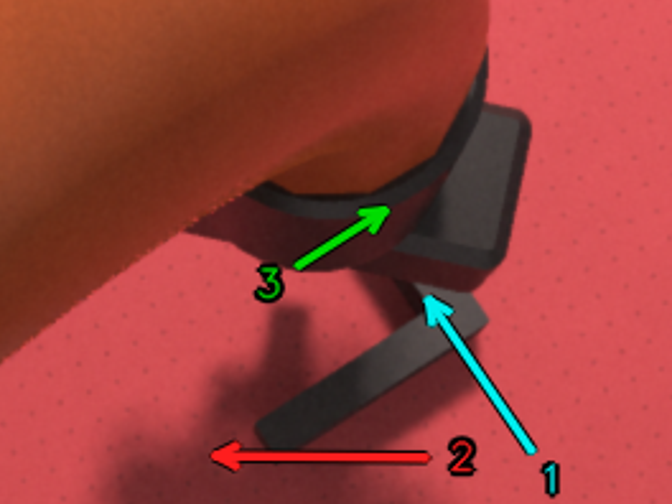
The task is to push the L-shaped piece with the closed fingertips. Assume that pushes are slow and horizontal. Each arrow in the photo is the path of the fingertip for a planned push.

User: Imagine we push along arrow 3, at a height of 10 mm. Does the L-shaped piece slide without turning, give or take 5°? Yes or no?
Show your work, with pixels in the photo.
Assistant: The push goes from [298, 265] to [384, 210].
In the photo, it goes mostly right.
The center of mass is at [382, 330].
The push's line passes above the center of mass.
Pushing right, above the center of mass, turns it clockwise.
Answer: No
